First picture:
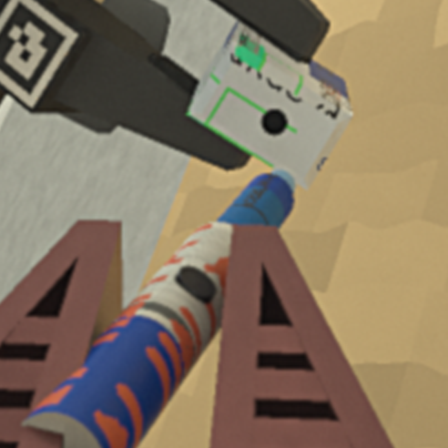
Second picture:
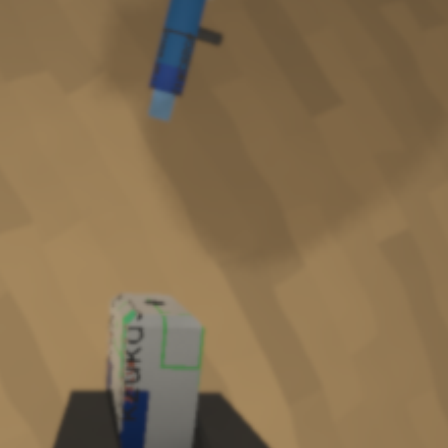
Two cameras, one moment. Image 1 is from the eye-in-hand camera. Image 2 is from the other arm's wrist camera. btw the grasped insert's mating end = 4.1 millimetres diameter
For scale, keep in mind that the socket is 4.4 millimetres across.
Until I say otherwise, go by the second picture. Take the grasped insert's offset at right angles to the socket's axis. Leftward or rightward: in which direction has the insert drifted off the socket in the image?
Leftward
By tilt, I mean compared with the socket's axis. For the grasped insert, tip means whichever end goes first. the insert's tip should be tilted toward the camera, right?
yes
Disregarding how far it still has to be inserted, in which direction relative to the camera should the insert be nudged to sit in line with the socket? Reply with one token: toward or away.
toward
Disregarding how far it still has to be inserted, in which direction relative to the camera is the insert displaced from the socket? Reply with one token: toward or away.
away
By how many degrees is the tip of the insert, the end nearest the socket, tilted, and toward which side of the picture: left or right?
13° to the left
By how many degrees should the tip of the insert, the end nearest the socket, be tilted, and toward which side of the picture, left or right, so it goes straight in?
13° to the right
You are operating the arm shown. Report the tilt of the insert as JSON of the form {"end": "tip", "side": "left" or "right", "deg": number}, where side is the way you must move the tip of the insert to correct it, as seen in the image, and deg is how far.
{"end": "tip", "side": "right", "deg": 13}
